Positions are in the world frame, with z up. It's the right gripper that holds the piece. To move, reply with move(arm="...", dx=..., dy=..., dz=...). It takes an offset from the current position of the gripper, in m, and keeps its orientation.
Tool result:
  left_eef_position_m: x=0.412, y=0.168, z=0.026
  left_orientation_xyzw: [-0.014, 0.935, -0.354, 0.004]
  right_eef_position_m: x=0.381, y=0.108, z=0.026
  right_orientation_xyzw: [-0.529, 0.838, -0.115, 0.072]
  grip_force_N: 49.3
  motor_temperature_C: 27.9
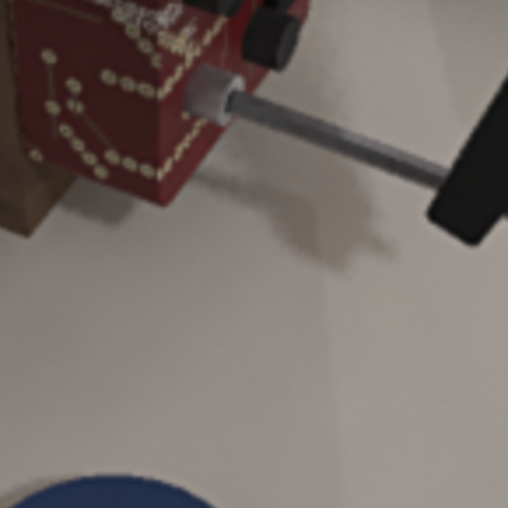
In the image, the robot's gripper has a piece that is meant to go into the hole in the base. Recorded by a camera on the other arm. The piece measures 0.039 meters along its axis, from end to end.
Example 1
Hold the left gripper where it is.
move(arm="left", dx=0.000, dy=0.000, dz=0.000)
